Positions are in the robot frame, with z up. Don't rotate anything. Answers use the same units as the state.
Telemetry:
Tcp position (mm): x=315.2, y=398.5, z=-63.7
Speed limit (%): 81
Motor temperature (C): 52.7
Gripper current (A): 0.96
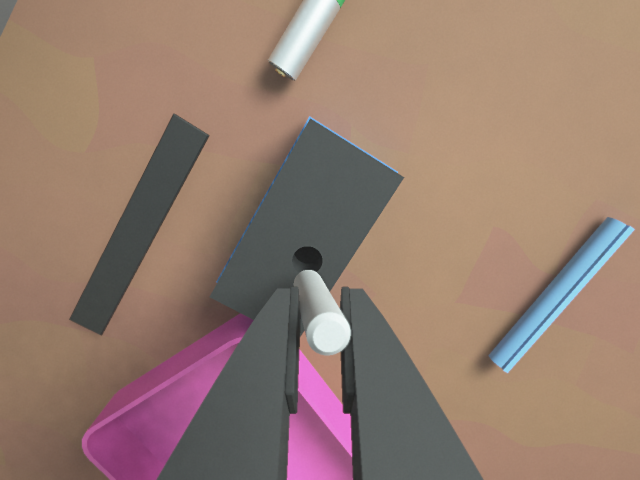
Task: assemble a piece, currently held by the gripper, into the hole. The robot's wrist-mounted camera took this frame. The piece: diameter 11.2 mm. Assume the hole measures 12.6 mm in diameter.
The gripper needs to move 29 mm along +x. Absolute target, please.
x=344.2, y=398.5, z=-63.7
